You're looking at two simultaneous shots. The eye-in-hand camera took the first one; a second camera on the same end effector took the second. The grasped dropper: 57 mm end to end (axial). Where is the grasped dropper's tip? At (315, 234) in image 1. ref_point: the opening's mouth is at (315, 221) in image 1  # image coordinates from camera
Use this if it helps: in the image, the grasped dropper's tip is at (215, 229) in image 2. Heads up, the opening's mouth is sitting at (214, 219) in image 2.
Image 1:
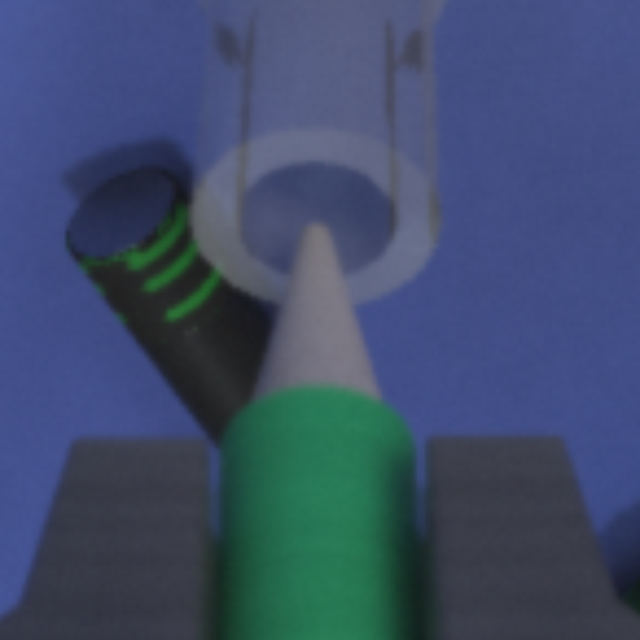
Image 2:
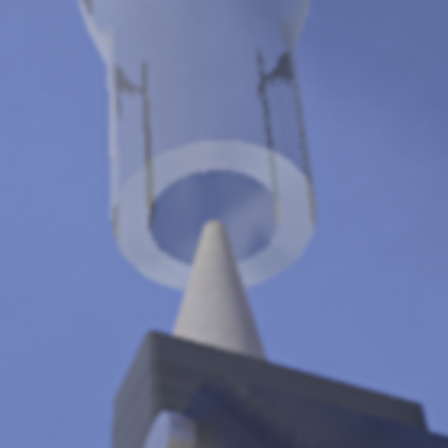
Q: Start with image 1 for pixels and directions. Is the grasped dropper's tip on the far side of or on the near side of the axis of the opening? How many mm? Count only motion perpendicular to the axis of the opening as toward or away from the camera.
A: 0.0 mm

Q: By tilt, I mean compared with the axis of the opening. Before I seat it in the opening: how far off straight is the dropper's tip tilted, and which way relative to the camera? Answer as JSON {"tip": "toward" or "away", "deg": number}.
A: {"tip": "away", "deg": 4}

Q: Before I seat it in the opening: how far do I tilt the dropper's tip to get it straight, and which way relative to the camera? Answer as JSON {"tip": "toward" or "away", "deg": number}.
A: {"tip": "toward", "deg": 4}

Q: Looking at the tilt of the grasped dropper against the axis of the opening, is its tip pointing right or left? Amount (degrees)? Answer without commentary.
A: left, 1°
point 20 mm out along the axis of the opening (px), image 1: (310, 429)
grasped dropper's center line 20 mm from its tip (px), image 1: (317, 431)
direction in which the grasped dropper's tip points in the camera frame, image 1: [0.04, -0.73, 0.69]
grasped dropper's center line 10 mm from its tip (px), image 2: (215, 306)
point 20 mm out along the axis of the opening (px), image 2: (227, 387)
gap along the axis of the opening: 1.3 mm
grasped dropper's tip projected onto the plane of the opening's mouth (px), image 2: (214, 219)
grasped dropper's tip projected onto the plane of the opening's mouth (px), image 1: (315, 222)
